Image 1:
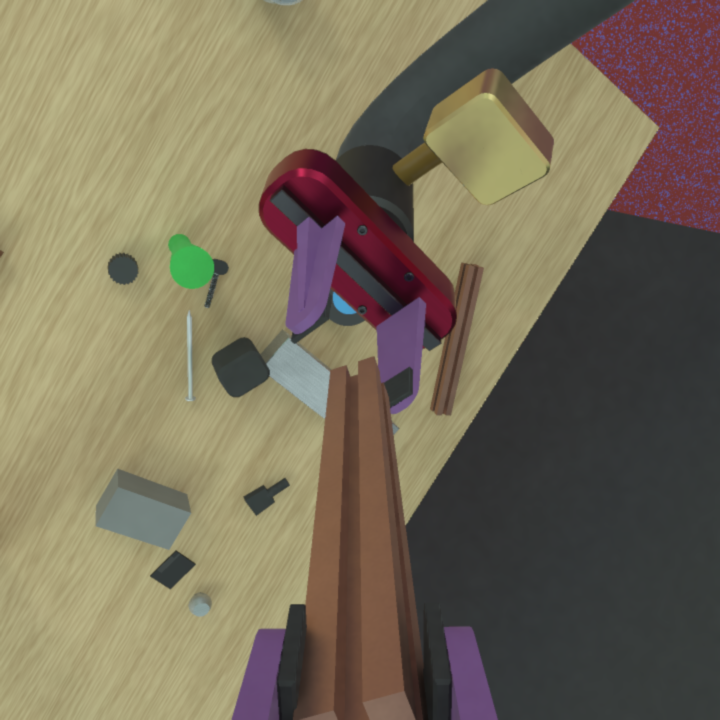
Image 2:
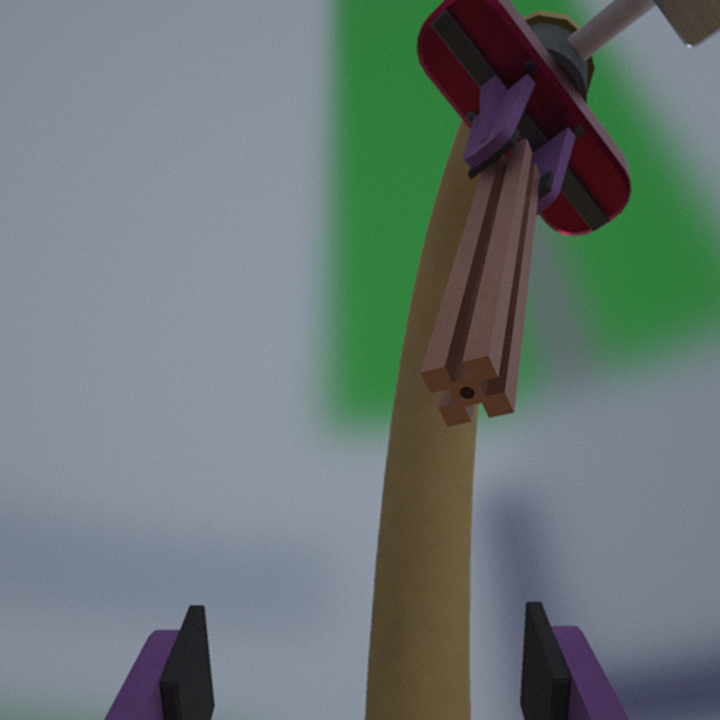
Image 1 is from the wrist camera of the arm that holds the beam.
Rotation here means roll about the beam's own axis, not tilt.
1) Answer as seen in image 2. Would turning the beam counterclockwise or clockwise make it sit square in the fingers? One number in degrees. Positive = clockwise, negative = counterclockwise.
-17
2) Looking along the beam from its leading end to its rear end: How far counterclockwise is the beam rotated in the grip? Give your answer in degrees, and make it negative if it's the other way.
-17
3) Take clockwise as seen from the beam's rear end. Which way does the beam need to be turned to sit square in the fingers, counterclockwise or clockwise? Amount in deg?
Clockwise, 17°
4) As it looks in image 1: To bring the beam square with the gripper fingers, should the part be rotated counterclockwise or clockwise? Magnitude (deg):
Clockwise, 17°
